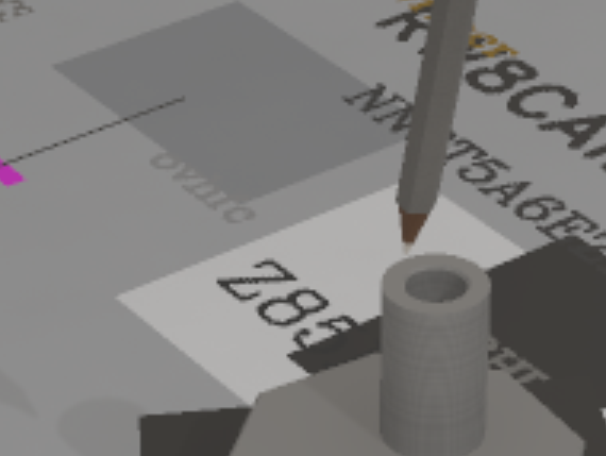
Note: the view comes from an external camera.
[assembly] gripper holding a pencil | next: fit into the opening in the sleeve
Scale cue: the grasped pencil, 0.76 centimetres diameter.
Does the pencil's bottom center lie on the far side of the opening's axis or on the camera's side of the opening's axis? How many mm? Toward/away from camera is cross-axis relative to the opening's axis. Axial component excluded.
8.9 mm to the camera's side

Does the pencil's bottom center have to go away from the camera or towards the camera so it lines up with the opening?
away

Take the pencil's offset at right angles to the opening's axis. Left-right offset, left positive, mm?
5.6 mm

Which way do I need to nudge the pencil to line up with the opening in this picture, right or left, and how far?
Right, 5.6 mm

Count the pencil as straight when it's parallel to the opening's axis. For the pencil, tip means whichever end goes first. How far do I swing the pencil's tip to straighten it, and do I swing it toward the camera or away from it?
10°, toward the camera

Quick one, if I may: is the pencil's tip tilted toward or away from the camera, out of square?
Away

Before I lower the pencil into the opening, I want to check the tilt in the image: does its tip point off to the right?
No

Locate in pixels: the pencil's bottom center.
[406, 252]

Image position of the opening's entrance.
[435, 283]

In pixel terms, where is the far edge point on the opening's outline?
[436, 266]

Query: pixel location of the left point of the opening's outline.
[404, 282]

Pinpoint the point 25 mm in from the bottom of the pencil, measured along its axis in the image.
[426, 149]

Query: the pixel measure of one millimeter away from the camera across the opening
3.0

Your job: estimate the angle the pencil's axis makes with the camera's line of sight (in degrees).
47

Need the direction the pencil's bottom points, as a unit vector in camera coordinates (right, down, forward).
[-0.12, 0.67, 0.73]

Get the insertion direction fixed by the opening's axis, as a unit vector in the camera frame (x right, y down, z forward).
[0.01, 0.80, 0.60]

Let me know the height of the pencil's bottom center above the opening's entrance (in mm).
12.3

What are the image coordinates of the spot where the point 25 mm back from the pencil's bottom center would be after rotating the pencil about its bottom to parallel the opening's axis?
[407, 133]

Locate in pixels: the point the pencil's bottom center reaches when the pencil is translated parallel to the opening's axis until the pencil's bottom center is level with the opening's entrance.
[405, 309]
